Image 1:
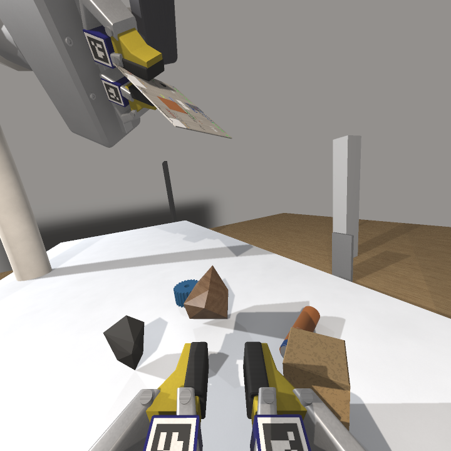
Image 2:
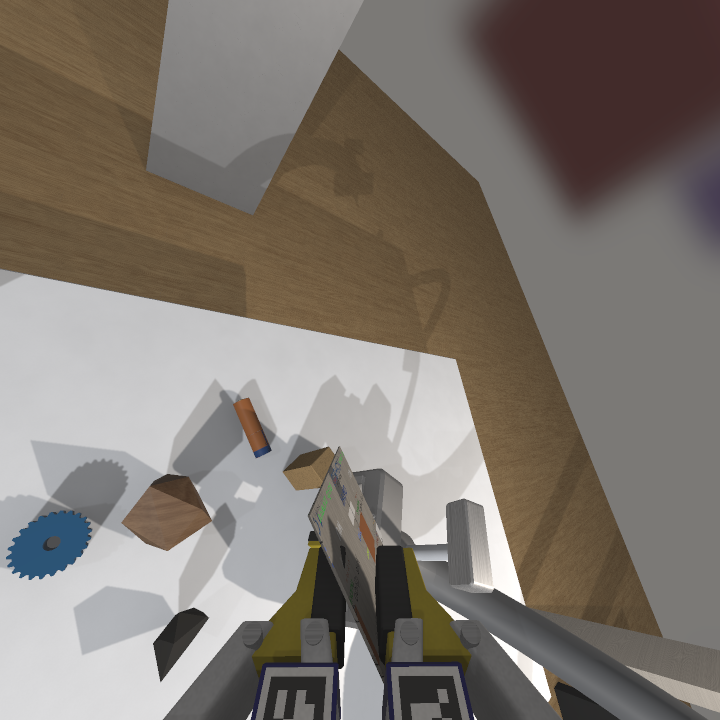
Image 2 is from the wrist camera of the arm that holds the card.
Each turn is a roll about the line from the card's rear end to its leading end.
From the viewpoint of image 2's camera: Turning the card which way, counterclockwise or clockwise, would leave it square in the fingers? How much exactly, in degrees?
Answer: Clockwise, 26 degrees

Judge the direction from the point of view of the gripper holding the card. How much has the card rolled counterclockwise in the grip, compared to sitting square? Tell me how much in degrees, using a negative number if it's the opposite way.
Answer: 26

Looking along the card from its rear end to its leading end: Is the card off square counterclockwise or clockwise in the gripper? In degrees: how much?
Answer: Counterclockwise, 26 degrees
